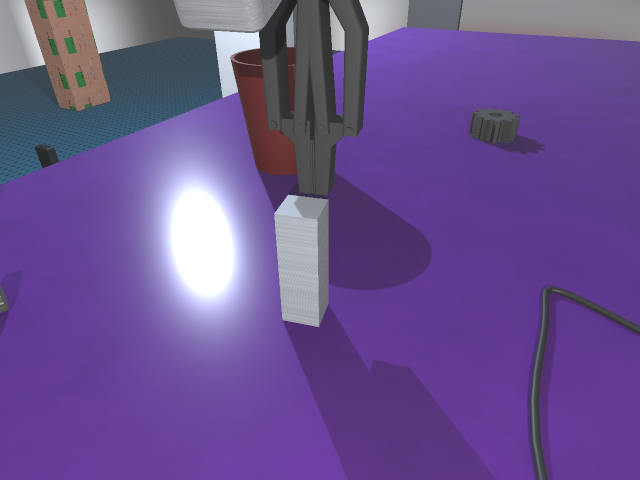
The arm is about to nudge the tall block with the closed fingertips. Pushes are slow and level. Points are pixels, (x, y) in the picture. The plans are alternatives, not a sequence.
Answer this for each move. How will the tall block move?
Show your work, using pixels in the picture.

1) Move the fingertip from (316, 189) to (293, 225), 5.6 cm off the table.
Center of mass: (304, 263)
The push is 5.6 cm up, and the edge of the base is 1.1 cm past the center of mass.
Tipping takes table friction over about 0.2, and most tables have more.
Answer: It starts to tip over.

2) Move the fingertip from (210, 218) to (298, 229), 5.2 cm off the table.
Center of mass: (304, 263)
The push is 5.2 cm up, and the edge of the base is 1.1 cm past the center of mass.
Tipping takes table friction over about 0.2, and most tables have more.
Answer: It starts to tip over.
